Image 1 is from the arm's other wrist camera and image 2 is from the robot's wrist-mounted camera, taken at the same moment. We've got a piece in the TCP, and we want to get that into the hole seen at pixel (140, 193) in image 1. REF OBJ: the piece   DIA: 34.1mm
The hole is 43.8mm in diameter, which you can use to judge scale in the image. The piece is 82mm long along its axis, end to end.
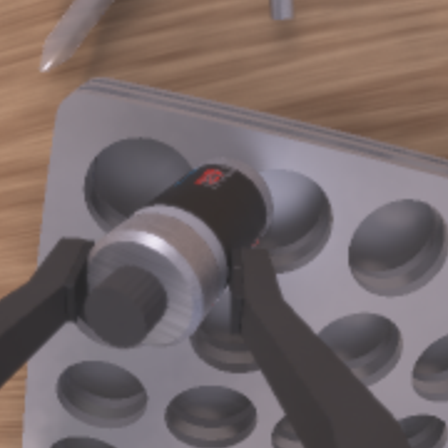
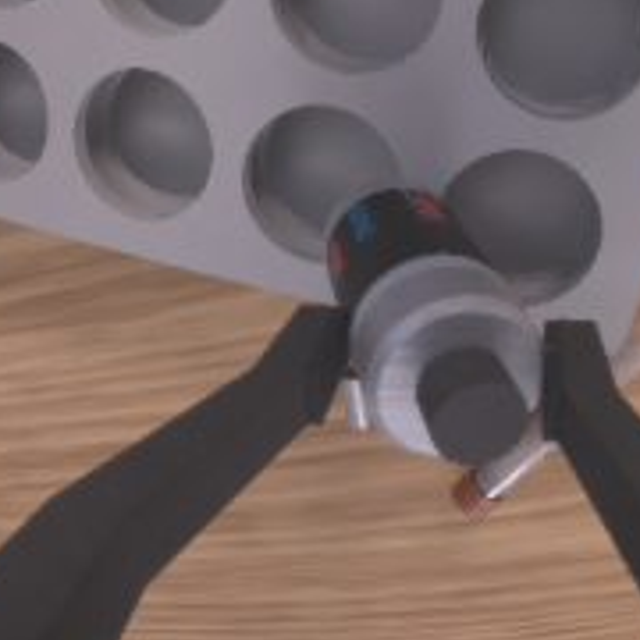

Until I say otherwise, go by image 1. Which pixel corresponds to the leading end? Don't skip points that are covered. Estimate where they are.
[228, 201]
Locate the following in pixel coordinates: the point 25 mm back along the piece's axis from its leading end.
[203, 227]
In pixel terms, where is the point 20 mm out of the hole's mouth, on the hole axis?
[133, 215]
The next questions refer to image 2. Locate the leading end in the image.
[388, 238]
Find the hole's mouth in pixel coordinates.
[518, 231]
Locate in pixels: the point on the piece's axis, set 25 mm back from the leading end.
[408, 279]
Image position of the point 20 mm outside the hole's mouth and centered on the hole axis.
[517, 262]
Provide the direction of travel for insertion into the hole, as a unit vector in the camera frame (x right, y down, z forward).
[0.08, -0.34, 0.94]
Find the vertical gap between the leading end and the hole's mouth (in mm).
6
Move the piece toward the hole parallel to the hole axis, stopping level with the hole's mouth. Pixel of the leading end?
[392, 229]
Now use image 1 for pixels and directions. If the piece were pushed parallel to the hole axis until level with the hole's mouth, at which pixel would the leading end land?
[228, 195]
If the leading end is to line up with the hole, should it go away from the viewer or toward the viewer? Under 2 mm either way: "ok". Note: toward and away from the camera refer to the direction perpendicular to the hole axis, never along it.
away
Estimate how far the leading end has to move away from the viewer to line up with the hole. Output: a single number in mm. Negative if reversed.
5
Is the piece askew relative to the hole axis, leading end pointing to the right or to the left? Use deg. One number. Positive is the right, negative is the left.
20
